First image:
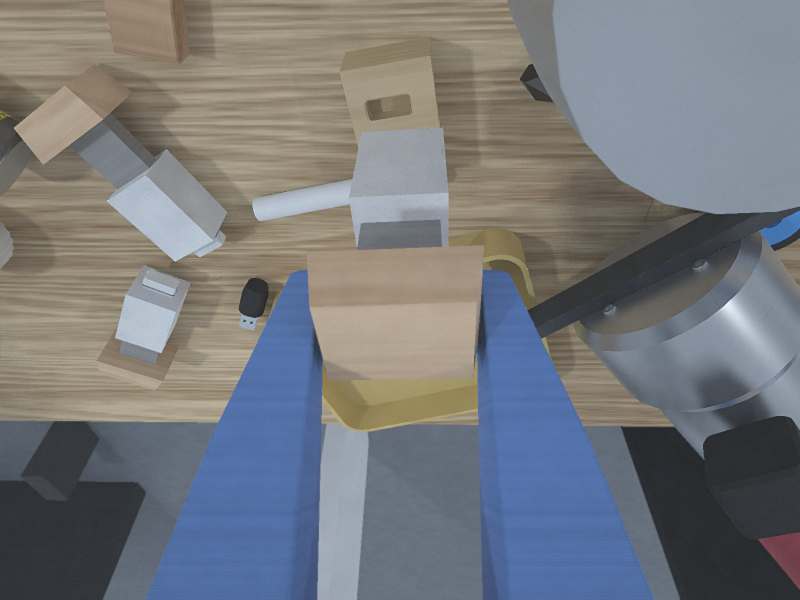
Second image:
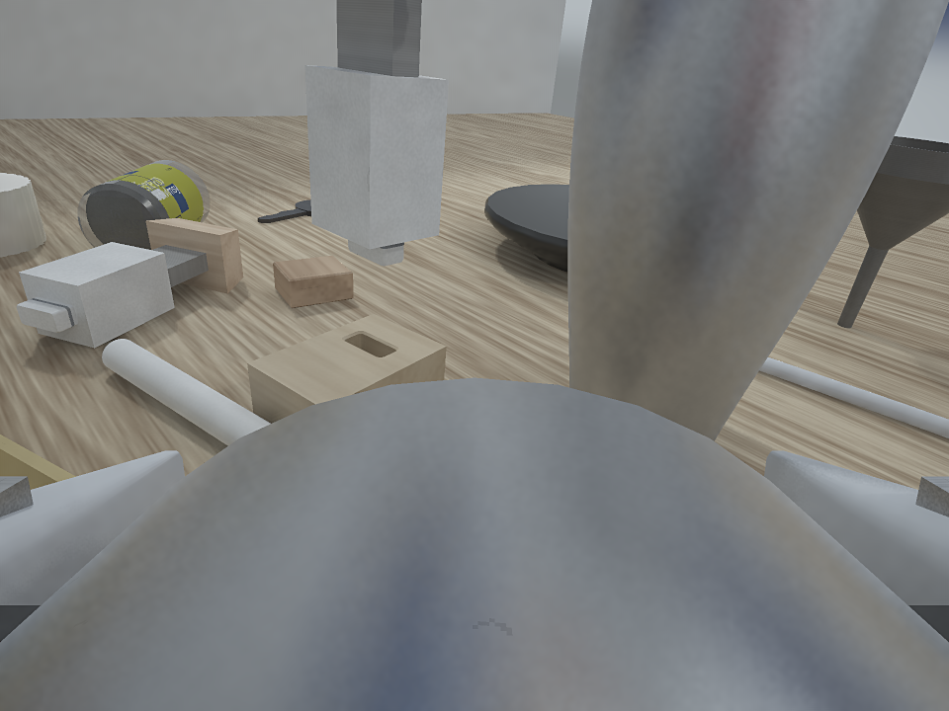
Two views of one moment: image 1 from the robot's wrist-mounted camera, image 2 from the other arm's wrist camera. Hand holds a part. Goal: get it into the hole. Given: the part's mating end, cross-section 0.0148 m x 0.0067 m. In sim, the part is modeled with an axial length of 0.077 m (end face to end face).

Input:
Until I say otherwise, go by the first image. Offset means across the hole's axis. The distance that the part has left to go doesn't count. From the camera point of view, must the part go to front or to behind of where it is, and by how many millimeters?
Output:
To front, 1.9 mm
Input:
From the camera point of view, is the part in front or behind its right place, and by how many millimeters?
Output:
Behind, 1.9 mm
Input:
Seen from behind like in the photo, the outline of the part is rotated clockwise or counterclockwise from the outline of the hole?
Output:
clockwise
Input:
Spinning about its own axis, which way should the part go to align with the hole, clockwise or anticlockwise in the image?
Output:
It should go anticlockwise.
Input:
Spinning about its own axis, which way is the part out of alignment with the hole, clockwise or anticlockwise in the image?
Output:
It's out clockwise.
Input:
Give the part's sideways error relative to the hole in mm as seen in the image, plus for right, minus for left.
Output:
+6.0 mm
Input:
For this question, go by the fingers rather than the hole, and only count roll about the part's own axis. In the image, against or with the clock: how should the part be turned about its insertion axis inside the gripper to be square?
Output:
with the clock
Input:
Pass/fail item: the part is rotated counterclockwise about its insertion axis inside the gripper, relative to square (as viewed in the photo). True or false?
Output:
True
